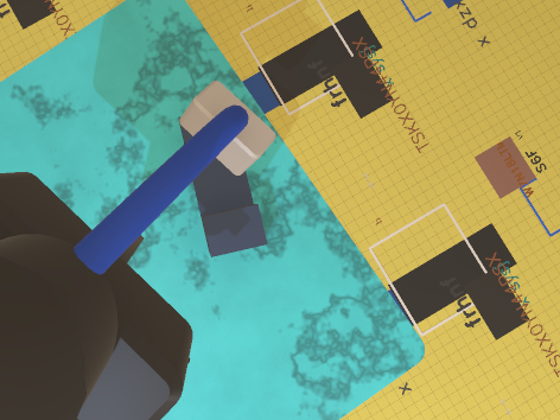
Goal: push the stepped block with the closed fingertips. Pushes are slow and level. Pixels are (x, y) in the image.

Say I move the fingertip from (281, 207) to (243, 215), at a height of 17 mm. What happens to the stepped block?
It slides, and turns clockwise by about 15° (seen from above).
